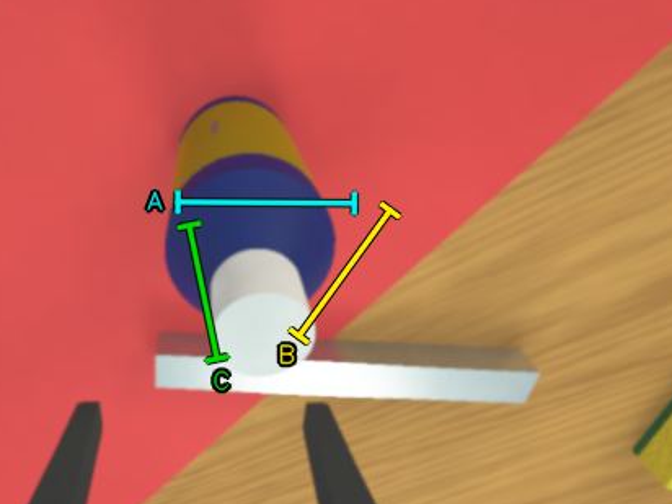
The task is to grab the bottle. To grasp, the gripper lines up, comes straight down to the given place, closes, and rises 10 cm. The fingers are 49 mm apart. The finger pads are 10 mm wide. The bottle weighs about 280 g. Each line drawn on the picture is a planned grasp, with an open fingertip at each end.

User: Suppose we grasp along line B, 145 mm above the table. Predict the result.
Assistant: The fingers miss it, and close on air.
